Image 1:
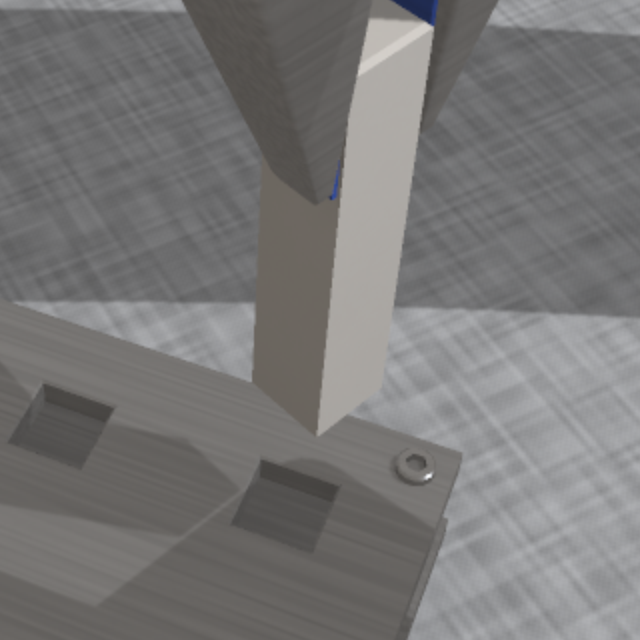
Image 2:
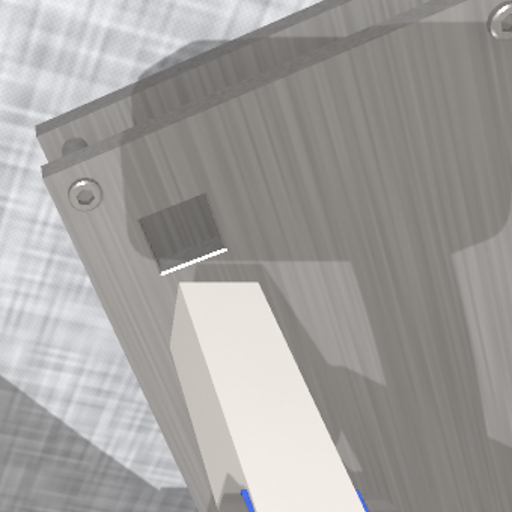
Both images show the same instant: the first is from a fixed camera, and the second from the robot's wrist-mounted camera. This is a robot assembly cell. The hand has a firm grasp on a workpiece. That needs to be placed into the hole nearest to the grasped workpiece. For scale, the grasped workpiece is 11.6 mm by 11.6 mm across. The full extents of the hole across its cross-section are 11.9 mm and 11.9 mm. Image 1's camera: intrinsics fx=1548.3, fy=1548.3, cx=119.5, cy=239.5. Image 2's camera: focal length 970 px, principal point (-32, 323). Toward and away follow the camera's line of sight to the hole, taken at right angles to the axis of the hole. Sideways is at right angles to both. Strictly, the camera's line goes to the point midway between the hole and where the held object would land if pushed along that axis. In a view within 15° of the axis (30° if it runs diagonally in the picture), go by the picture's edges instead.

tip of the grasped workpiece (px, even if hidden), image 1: (316, 388)
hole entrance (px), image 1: (285, 503)
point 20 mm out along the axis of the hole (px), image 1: (291, 420)
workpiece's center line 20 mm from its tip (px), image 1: (325, 286)
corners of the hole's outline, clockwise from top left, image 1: (261, 457), (339, 484), (310, 551), (230, 522)
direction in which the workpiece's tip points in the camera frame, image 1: [0.04, 0.67, 0.74]
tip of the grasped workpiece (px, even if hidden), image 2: (212, 312)
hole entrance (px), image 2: (182, 235)
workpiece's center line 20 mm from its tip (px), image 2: (243, 395)
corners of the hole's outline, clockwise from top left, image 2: (139, 220), (205, 194), (225, 249), (161, 273)
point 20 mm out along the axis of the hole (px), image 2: (205, 296)
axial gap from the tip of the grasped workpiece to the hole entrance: 28.7 mm
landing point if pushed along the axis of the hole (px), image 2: (178, 221)
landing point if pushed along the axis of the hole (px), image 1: (304, 510)
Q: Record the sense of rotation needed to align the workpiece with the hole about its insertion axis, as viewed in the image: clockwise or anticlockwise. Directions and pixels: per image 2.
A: anticlockwise
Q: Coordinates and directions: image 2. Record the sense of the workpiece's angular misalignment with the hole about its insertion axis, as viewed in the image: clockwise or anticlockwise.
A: clockwise
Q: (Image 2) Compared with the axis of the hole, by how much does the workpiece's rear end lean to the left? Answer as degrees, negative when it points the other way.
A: 0
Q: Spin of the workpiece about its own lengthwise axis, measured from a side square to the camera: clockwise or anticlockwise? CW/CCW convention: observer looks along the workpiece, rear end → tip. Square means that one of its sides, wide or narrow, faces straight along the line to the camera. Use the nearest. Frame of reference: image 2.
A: clockwise
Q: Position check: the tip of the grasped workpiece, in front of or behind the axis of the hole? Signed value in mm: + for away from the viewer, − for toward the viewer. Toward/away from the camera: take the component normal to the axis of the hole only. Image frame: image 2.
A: -2.9
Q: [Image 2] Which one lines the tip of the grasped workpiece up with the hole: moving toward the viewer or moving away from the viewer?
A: away
